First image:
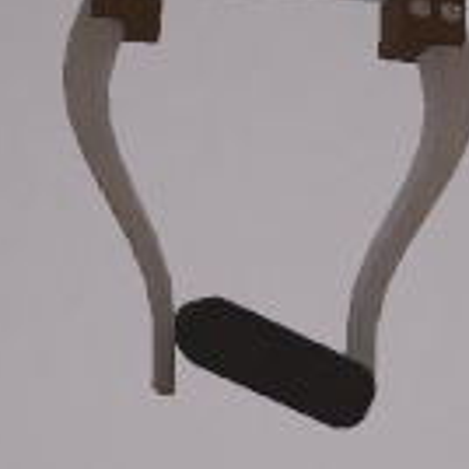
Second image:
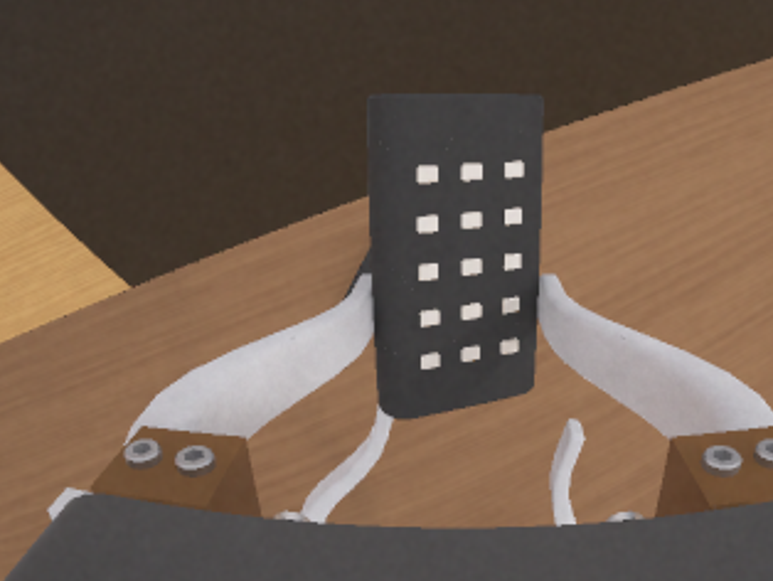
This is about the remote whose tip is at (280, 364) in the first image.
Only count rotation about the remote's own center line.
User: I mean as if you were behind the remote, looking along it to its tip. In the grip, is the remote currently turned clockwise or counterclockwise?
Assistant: counterclockwise
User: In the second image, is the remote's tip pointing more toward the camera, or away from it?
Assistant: away
